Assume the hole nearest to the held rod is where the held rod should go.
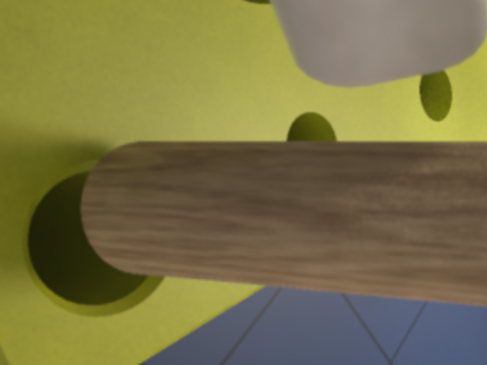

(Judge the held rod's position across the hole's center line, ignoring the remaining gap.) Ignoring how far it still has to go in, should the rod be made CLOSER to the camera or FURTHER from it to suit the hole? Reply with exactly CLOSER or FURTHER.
CLOSER
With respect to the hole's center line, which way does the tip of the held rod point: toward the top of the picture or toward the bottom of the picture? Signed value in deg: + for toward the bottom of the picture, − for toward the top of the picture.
0
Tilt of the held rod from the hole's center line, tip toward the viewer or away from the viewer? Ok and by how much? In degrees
toward, 2 degrees
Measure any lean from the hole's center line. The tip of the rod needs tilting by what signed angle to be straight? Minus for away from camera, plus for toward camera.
-2°
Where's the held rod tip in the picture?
[146, 207]
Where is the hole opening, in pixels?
[106, 238]
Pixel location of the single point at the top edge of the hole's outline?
[111, 171]
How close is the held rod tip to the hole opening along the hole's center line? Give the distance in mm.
5 mm
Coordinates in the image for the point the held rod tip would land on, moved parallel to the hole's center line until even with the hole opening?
[121, 206]
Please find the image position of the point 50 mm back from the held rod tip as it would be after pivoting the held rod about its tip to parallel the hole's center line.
[445, 218]
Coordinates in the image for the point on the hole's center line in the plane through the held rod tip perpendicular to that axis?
[131, 240]
